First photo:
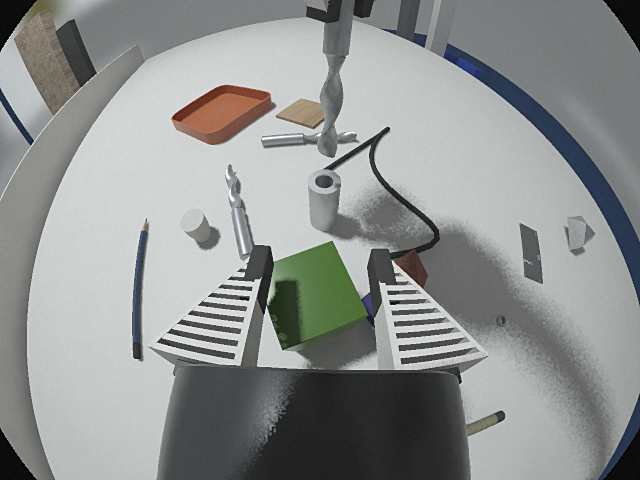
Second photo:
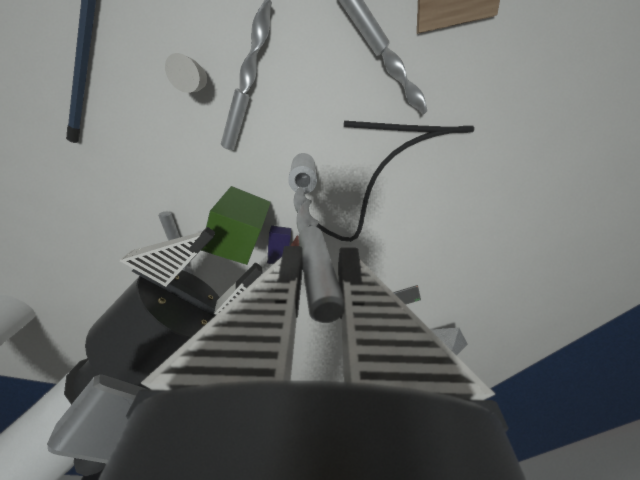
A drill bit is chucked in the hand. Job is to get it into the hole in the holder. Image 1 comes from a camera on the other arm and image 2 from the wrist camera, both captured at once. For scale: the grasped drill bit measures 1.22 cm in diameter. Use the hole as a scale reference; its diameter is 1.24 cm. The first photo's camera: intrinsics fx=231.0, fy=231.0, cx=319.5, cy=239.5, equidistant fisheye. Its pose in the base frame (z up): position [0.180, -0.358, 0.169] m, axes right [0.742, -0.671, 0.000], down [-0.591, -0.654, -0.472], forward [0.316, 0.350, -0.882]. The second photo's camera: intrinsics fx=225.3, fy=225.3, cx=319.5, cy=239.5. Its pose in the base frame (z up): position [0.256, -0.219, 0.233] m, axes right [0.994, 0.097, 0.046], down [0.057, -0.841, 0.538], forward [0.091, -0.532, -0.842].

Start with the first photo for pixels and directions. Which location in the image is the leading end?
[326, 153]

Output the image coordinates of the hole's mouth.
[324, 181]

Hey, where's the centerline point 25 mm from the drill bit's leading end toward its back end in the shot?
[329, 117]

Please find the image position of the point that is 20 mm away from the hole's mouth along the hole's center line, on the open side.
[324, 159]

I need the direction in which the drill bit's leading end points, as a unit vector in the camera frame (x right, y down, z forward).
[-0.05, 0.55, 0.83]

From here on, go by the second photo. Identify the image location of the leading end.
[300, 194]

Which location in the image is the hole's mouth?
[302, 180]

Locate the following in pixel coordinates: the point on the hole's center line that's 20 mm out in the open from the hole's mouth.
[302, 189]

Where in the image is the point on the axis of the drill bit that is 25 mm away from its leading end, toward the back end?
[304, 208]

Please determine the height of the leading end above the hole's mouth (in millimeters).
27.0

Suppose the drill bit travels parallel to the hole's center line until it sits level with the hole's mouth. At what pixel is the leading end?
[301, 182]

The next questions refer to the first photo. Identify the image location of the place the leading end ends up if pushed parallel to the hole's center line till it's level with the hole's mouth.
[325, 182]

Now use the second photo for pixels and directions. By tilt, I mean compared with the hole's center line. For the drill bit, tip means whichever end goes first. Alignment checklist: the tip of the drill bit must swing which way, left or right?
right

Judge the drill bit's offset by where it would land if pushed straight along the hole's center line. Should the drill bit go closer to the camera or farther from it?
Closer

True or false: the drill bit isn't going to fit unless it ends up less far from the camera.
True

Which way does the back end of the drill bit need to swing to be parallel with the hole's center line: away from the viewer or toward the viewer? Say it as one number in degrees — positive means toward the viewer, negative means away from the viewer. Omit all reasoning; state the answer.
-2

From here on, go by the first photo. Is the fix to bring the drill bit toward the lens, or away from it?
Away from the lens, 1.7 mm.

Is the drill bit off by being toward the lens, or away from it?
Toward the lens, 1.7 mm.

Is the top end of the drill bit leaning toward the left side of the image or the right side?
Right side

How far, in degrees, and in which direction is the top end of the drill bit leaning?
3° to the right
